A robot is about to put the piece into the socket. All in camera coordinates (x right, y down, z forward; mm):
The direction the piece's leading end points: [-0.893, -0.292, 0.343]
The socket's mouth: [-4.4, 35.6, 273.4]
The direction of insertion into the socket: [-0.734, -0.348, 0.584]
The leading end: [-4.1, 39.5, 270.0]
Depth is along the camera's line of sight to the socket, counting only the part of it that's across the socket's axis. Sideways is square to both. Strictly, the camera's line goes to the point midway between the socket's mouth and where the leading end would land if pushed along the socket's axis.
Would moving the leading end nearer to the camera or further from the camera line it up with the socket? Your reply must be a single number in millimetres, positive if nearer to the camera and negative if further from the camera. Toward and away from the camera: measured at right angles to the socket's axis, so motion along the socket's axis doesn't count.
-1.1

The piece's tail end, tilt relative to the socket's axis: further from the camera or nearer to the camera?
further

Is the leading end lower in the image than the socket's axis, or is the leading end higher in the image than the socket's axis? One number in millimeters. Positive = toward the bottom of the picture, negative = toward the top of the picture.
3.6

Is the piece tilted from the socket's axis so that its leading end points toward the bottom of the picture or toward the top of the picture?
down
